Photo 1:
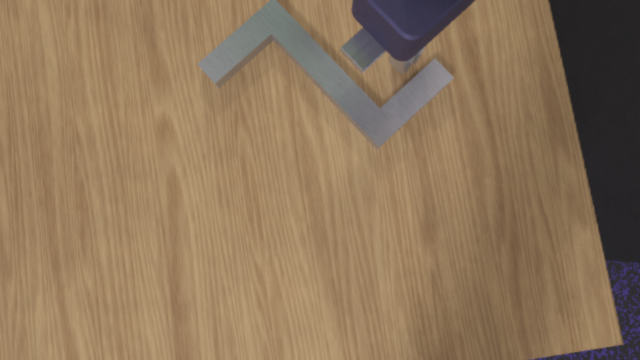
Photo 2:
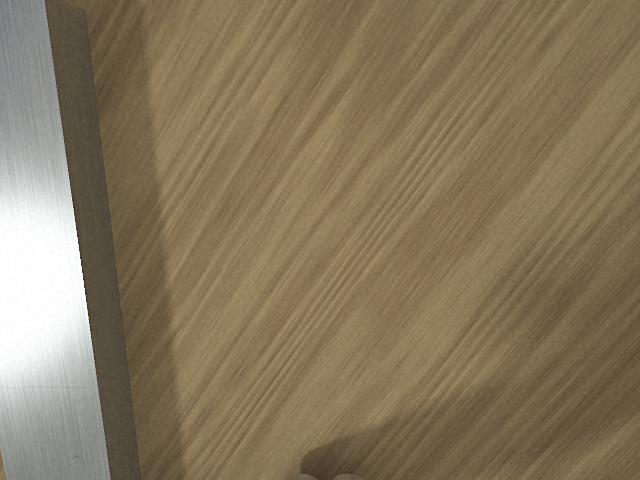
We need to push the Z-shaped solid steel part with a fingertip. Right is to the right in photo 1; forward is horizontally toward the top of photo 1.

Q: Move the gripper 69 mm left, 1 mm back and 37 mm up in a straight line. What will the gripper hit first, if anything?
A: Nothing
